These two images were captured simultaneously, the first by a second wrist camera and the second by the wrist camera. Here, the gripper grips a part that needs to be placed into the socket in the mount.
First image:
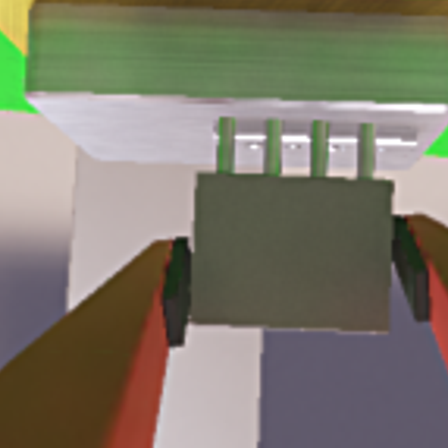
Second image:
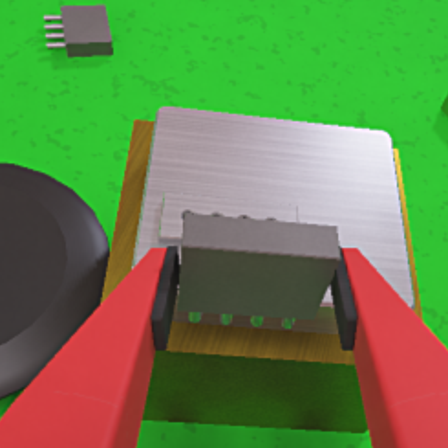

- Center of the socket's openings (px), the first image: [313, 147]
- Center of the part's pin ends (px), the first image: [297, 120]
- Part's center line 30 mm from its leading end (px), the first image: [290, 297]
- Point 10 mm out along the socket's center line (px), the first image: [312, 196]
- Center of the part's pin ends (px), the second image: [241, 320]
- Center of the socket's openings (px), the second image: [230, 220]
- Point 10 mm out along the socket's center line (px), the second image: [234, 198]
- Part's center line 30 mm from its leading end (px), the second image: [258, 249]
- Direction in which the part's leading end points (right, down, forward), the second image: [-0.14, 0.56, 0.82]
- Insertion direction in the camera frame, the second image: [-0.13, 0.51, 0.85]
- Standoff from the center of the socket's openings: 0.0014 m
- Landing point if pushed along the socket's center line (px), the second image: [240, 322]
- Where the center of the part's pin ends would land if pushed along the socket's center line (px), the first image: [297, 112]
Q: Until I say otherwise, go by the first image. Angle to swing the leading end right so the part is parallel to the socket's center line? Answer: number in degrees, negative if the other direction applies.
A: -1
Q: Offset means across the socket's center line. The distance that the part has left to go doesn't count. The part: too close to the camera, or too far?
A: Too close
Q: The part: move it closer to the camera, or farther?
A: Farther
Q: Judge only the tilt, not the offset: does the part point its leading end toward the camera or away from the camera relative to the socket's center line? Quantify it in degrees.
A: Toward, 3°
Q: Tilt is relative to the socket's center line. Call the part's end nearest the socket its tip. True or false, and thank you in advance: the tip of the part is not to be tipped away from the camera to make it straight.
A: False
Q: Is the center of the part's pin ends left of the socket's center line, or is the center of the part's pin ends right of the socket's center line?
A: Left
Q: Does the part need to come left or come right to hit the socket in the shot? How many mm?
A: Right, 3.2 mm
